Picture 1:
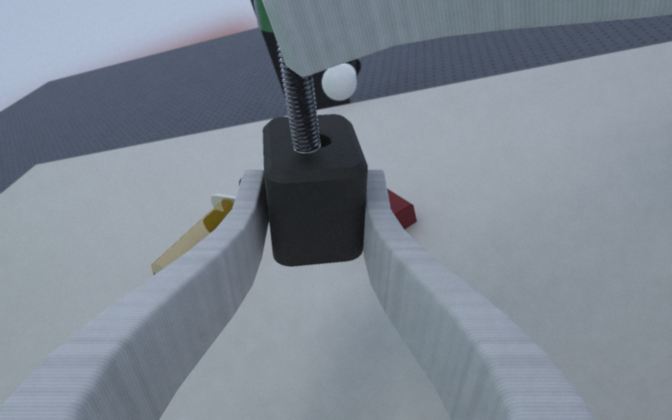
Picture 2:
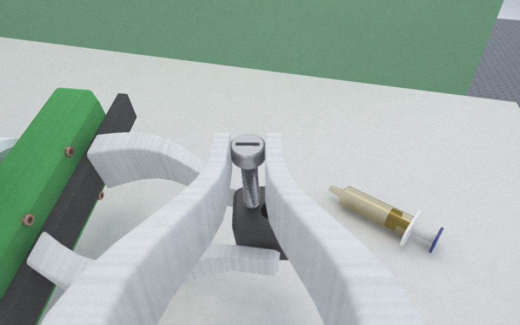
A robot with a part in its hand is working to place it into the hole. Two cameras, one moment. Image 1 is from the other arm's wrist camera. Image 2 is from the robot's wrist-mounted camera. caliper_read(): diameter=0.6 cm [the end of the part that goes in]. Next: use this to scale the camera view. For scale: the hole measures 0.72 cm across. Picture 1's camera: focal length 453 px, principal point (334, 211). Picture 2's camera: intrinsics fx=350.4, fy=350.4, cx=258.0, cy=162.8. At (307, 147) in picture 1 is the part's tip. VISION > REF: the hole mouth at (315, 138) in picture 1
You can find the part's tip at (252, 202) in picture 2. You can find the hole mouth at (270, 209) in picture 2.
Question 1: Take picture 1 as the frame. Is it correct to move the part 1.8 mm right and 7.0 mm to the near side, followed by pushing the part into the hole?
No. That move goes the wrong way. Swing the part's back end 5 degrees right, pivoting on its tip. Shift the part 1.8 mm right and 7.0 mm to the far side. Then slide it straight in.
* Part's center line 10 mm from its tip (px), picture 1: (301, 103)
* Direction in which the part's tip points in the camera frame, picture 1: [0.09, 0.79, 0.60]
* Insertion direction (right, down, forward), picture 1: [0.00, 0.79, 0.61]
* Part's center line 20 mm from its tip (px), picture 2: (249, 167)
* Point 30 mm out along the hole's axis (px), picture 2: (267, 161)
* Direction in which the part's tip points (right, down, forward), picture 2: [0.03, 0.68, 0.73]
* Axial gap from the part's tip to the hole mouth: 1.7 mm
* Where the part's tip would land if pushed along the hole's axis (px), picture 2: (252, 204)
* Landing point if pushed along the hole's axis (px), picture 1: (307, 154)
